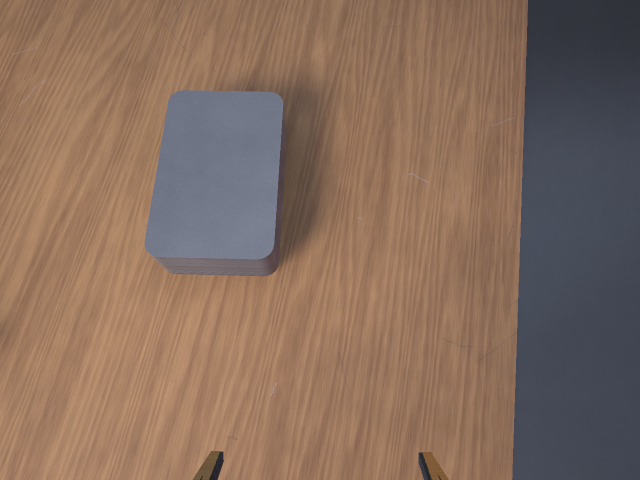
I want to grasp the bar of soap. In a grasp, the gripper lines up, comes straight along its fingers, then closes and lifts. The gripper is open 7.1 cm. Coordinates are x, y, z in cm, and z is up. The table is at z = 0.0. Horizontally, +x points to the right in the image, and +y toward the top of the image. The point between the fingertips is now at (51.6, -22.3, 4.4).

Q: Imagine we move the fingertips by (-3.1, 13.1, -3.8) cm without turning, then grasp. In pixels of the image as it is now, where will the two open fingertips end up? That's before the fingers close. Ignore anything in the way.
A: (197, 184) and (329, 184)

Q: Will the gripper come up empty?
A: Yes

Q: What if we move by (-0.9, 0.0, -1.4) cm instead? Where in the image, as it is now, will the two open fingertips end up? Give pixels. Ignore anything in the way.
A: (207, 453) and (388, 454)

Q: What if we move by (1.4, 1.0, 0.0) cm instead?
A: (262, 426) and (453, 427)

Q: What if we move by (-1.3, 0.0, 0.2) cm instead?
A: (185, 456) and (382, 457)

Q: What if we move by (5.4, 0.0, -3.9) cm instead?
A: (362, 449) and (523, 450)

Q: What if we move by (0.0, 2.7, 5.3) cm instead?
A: (194, 365) and (447, 366)

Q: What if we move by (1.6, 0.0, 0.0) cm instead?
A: (268, 456) and (463, 457)
